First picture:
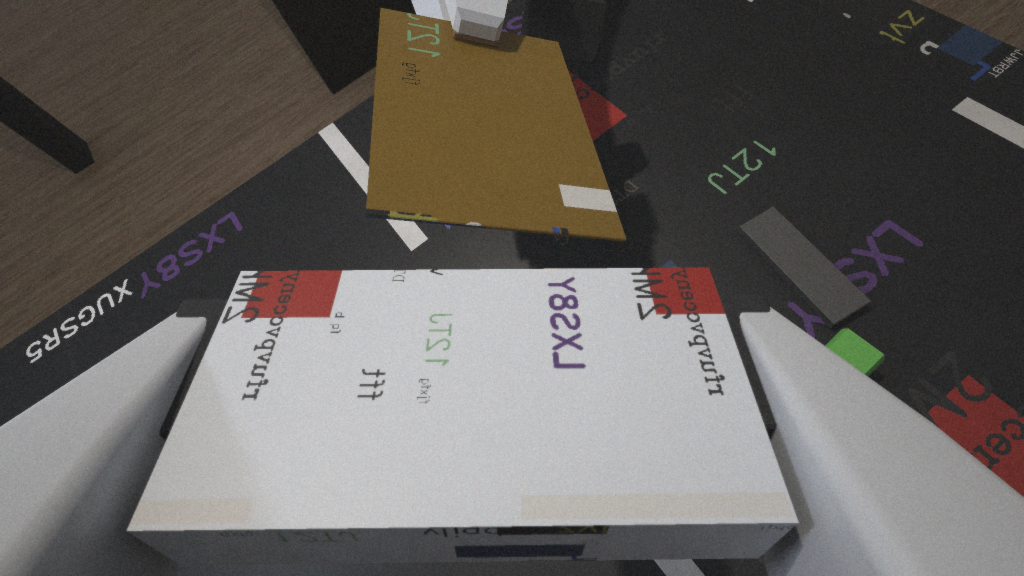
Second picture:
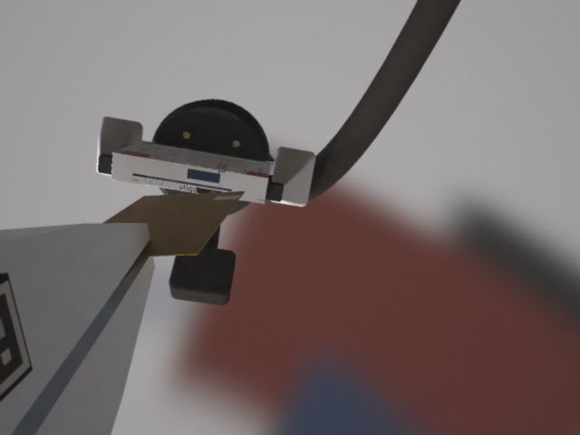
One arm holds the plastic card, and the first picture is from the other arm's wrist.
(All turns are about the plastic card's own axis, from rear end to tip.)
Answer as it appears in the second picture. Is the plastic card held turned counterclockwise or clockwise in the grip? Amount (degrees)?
1° clockwise

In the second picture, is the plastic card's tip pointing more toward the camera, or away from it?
Away

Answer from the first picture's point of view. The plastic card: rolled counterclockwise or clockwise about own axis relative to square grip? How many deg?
1° counterclockwise

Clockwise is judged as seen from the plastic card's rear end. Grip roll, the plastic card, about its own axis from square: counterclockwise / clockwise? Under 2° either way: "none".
none
